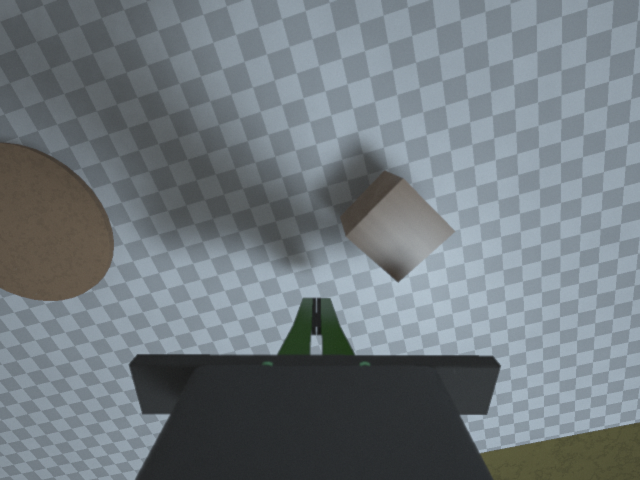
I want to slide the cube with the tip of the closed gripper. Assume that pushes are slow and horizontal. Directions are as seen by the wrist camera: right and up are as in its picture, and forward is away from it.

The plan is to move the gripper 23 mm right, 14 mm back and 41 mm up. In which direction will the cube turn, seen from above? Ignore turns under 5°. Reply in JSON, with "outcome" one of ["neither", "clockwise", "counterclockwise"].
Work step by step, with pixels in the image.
The push goes from (316, 300) to (361, 227).
In the image, it goes mostly up.
The center of mass is at (390, 223). Projected to the push's height, it's at (393, 226).
The push's line passes left of the center of mass.
Pushing up, left of the center of mass, turns it clockwise.
Answer: {"outcome": "clockwise"}
